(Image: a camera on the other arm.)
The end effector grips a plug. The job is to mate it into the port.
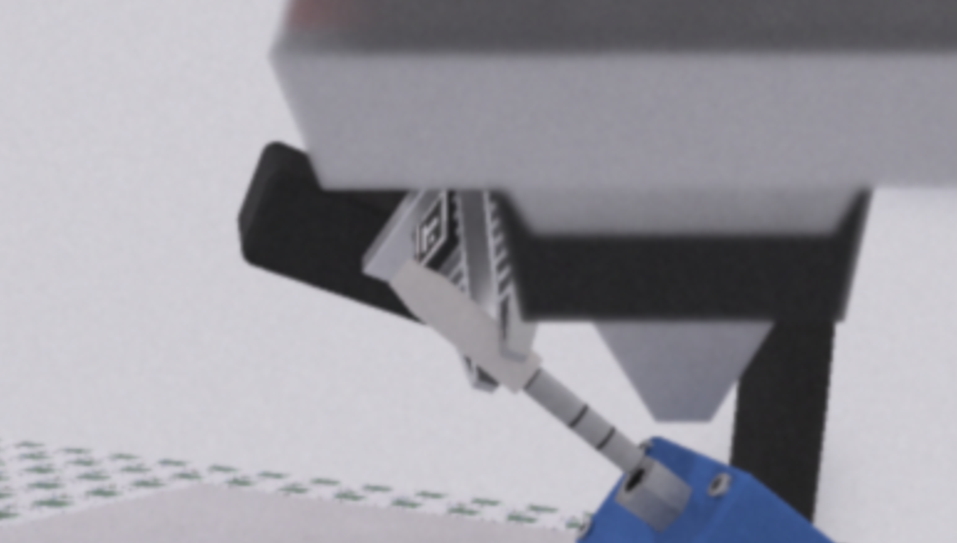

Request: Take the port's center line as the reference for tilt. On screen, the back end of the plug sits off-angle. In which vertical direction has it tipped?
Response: Up
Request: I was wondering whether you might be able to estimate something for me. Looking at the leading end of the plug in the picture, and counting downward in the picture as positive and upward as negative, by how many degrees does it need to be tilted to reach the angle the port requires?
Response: -2.0°
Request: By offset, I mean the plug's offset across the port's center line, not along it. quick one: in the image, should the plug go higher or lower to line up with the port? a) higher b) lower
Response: b
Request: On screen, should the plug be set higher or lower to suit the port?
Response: lower
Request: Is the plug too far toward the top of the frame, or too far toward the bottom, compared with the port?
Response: Too far toward the top
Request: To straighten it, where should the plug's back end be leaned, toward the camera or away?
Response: It should be leaned toward the camera.
